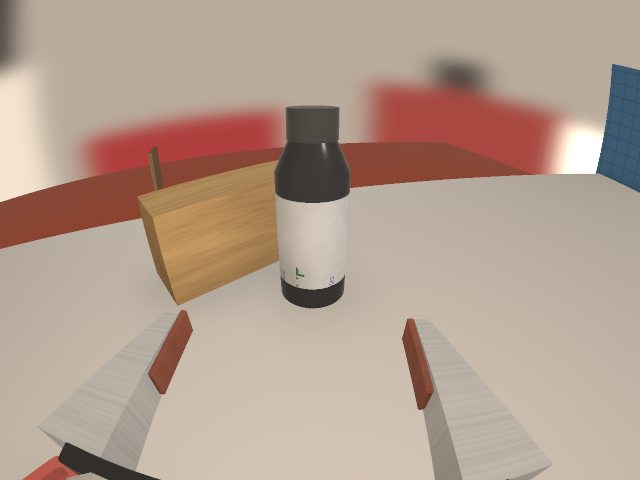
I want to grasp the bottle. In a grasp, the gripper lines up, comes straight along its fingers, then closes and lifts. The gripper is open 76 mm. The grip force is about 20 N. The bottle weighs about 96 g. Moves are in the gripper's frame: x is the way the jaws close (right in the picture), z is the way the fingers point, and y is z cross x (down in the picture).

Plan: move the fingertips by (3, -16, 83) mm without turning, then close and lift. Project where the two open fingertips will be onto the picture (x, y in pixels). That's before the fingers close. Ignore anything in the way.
(245, 195) and (381, 197)

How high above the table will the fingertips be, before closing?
67 mm

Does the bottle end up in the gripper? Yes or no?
Yes
